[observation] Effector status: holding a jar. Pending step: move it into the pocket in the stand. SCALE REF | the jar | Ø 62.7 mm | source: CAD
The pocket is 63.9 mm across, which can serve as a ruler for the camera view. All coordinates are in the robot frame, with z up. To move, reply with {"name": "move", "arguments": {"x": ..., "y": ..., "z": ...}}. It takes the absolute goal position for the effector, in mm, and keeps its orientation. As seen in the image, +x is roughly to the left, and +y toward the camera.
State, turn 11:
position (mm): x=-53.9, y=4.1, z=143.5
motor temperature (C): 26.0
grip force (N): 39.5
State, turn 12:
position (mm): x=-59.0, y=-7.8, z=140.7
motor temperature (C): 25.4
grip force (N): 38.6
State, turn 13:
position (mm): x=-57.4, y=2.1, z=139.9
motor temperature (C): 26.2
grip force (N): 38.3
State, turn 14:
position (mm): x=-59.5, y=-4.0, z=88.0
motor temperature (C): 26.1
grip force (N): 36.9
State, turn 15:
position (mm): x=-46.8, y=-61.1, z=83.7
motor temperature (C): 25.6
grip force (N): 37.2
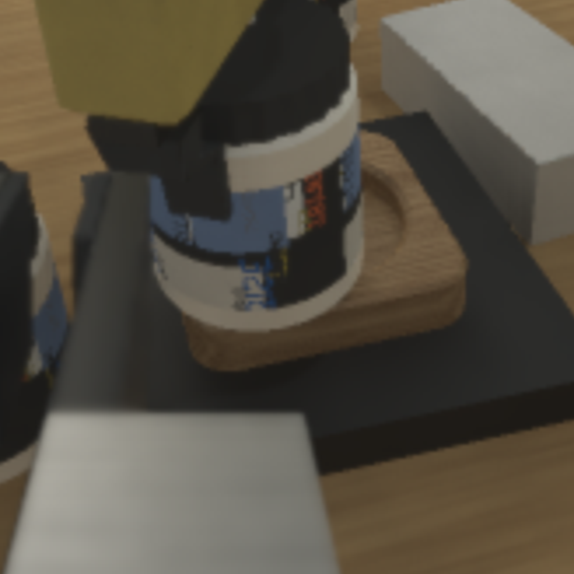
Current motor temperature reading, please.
25.6 C

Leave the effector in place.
{"name": "move", "arguments": {"x": -46.8, "y": -61.1, "z": 83.7}}
